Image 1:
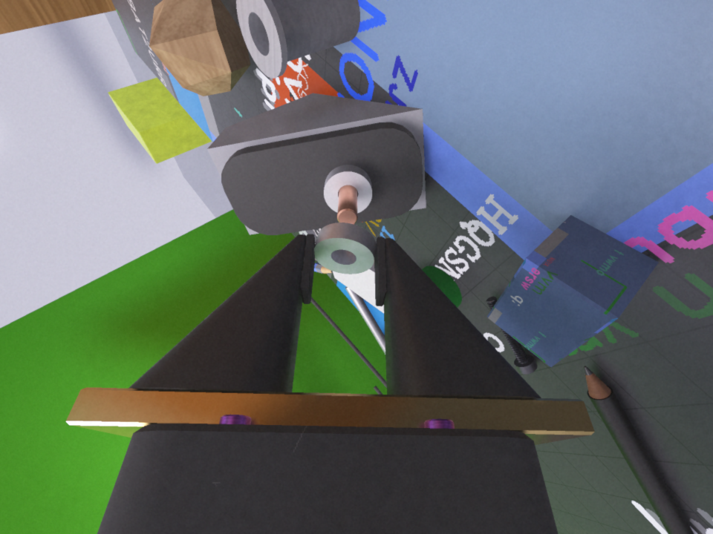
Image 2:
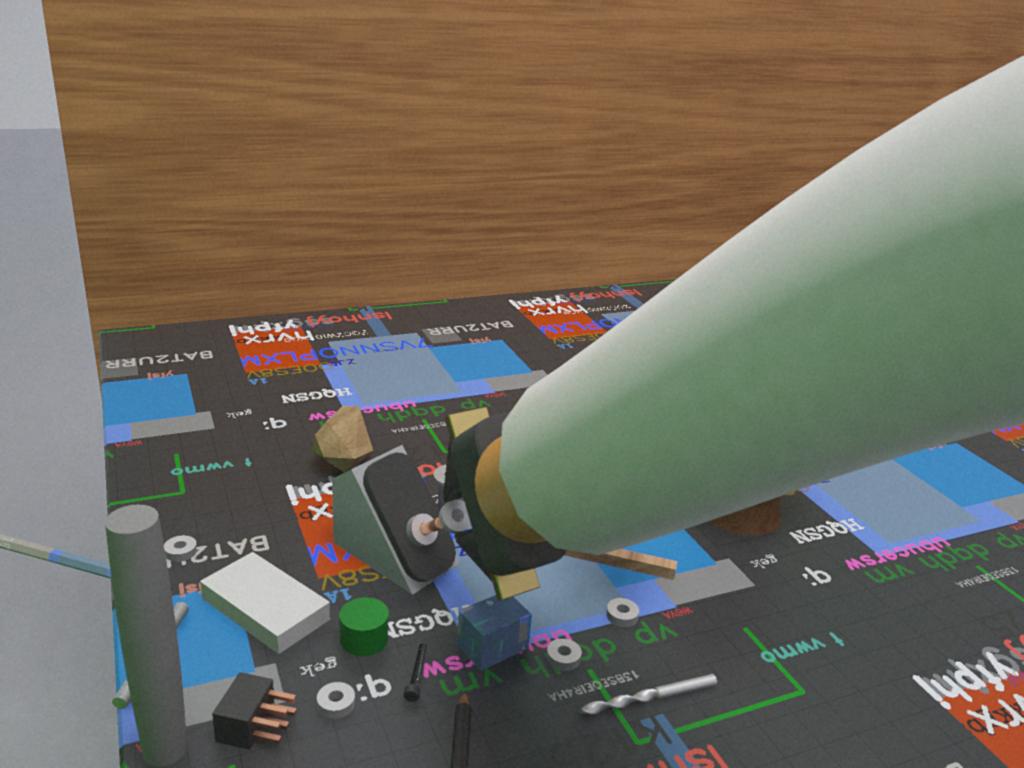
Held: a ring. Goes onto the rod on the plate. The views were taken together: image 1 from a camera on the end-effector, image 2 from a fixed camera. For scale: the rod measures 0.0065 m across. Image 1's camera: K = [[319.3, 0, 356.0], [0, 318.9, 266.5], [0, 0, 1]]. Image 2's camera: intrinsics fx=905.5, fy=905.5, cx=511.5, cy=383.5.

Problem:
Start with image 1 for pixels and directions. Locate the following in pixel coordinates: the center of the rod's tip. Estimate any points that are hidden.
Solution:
(347, 218)

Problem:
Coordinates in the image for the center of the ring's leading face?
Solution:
(346, 241)

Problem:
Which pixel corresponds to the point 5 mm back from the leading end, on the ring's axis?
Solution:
(343, 255)

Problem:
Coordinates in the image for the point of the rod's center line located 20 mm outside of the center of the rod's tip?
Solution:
(346, 260)

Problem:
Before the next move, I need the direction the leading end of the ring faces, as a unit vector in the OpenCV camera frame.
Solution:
[0.14, -0.82, 0.55]

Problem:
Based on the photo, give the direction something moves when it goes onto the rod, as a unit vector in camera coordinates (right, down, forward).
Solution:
[-0.01, -0.67, 0.74]

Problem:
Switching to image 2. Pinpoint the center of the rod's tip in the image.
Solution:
(440, 523)

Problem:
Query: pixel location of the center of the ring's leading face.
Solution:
(454, 518)

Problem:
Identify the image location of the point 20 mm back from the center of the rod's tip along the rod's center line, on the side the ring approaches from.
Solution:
(463, 515)

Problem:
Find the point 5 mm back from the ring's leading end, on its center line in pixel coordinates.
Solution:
(457, 515)

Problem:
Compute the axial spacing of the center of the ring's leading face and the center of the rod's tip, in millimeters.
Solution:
12

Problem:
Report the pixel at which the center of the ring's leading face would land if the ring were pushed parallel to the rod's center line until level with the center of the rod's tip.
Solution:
(440, 523)

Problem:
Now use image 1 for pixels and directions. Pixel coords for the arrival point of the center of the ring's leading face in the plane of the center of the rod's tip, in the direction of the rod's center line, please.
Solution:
(347, 218)

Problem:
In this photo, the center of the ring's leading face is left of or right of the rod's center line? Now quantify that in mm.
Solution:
0 mm

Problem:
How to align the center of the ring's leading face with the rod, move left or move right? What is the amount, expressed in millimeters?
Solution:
0 mm

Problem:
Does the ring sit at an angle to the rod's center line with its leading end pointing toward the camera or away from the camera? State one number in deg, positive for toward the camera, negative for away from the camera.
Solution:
14

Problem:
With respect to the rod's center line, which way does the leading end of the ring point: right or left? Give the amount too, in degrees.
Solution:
8° right

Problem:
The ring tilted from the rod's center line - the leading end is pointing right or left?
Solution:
Right

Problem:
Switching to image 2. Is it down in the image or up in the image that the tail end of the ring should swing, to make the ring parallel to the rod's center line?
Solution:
Down

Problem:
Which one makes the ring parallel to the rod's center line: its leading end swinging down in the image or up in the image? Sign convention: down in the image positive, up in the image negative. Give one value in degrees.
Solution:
-8

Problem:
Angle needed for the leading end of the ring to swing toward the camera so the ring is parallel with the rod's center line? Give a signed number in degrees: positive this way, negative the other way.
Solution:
14
